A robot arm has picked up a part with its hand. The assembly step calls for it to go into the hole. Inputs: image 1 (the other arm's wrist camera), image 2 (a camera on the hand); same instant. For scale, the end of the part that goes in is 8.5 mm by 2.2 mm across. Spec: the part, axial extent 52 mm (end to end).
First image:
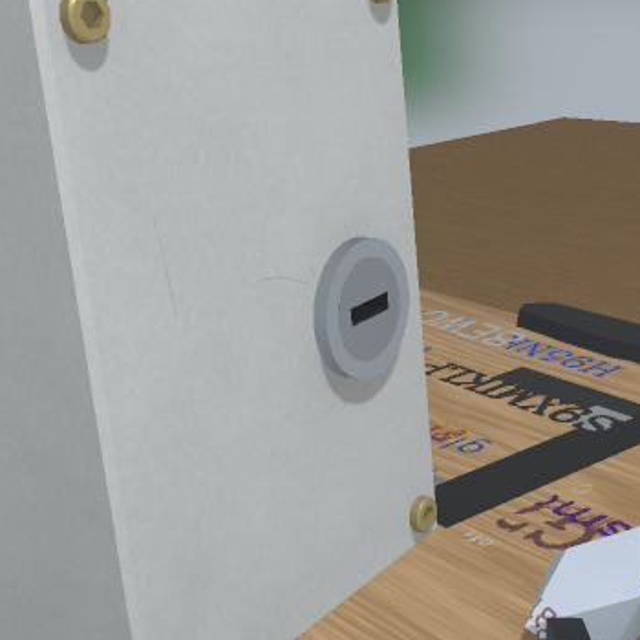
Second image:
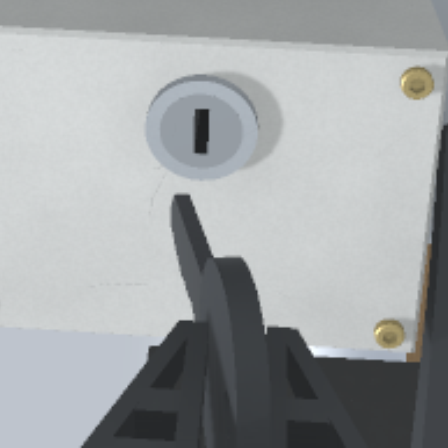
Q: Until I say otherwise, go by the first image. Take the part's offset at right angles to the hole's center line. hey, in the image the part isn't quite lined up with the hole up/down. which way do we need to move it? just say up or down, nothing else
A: down
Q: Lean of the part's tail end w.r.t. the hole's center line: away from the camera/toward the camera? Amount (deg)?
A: 18 deg away
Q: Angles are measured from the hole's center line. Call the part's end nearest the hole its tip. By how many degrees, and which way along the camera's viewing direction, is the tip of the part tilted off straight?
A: 18° toward the camera
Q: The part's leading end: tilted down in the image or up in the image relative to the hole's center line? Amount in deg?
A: 8 deg up
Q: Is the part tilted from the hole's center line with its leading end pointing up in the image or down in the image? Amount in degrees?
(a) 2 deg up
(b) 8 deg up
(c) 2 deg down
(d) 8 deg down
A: b
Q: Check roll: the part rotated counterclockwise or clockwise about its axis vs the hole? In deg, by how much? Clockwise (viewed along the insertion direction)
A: 0 deg
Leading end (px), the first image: x=520, y=314
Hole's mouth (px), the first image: x=369, y=308
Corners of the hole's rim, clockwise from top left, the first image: x=350, y=308, x=387, y=291, x=388, y=308, x=351, y=327
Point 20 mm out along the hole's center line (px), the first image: x=496, y=324
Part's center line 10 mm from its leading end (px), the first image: x=597, y=334
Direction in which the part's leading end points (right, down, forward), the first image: [-0.93, -0.25, 0.29]
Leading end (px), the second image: x=178, y=214
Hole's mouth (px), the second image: x=201, y=131
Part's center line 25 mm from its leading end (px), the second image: x=205, y=296
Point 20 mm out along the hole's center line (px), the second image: x=190, y=202
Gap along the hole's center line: 23.3 mm
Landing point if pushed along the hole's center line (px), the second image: x=192, y=129
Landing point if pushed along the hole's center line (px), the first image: x=369, y=297
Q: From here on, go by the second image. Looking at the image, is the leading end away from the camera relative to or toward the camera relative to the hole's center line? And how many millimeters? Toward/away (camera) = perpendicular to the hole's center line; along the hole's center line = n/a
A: 0.1 mm toward
